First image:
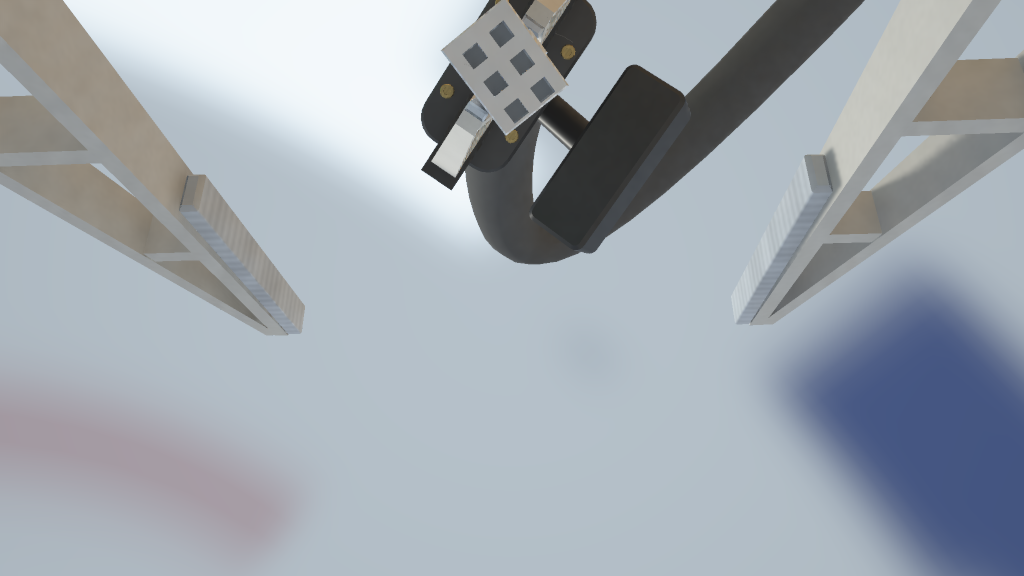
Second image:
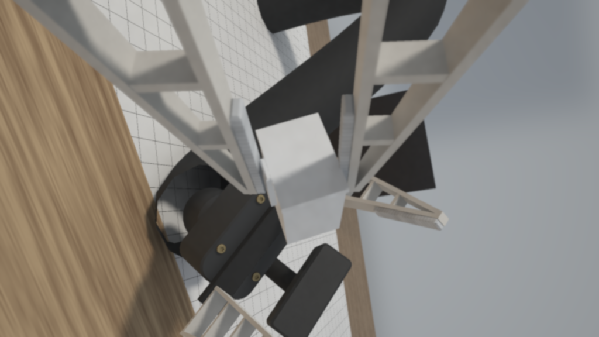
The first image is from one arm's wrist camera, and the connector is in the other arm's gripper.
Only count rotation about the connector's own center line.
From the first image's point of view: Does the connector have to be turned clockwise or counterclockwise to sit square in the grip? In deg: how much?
Counterclockwise, 18°
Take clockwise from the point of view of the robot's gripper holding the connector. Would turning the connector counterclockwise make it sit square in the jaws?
No
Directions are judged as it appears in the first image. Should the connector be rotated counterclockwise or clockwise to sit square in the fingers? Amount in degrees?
Counterclockwise, 18°
